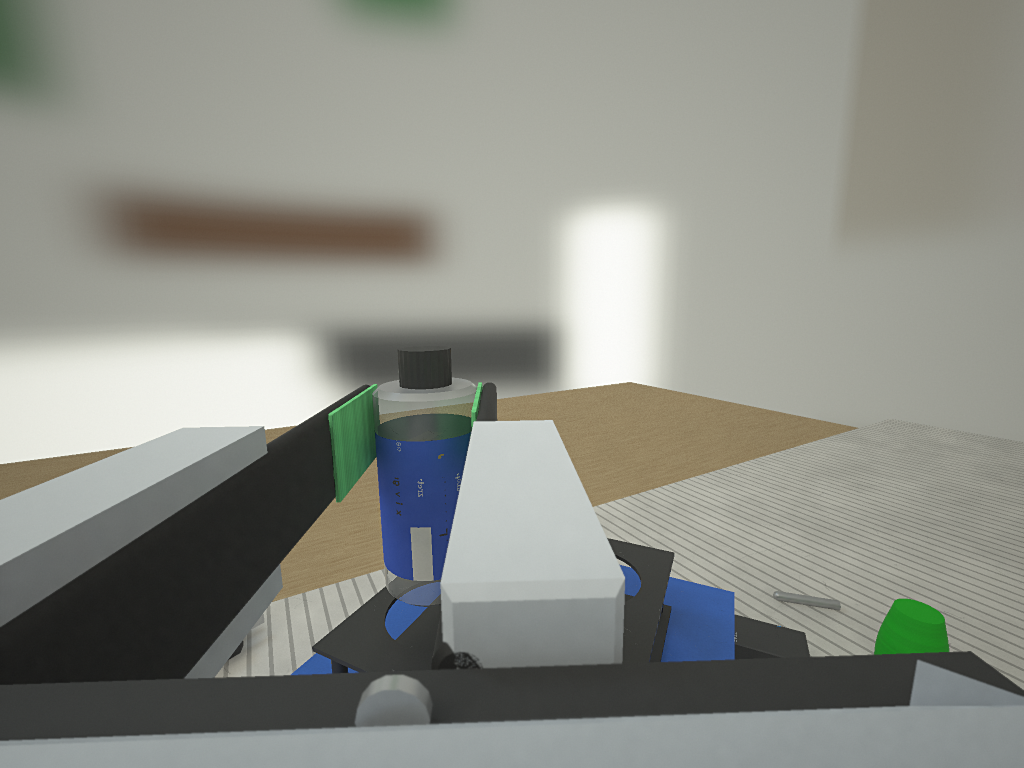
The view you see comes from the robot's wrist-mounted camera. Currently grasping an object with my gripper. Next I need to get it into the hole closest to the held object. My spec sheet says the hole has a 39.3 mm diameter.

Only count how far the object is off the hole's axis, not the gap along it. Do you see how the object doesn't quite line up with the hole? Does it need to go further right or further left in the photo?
It needs to go further right.
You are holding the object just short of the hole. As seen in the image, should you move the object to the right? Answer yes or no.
Yes
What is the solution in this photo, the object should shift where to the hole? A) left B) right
B
